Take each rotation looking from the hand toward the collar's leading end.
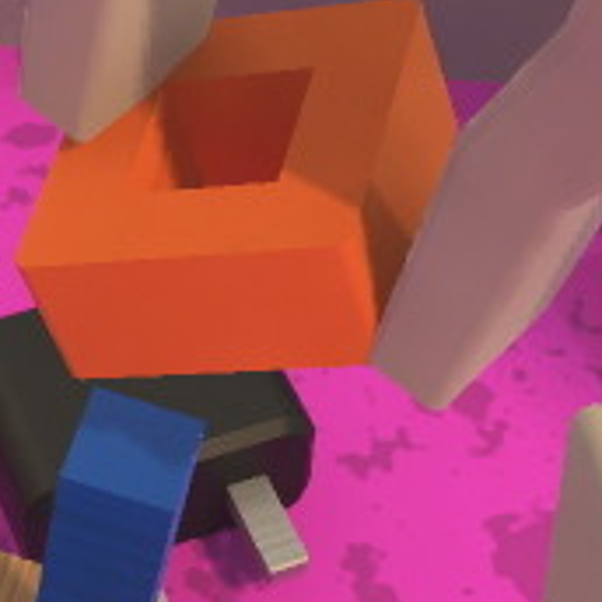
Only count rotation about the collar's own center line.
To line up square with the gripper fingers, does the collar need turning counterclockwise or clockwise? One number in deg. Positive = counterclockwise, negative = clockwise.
-28

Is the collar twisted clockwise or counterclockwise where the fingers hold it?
Counterclockwise
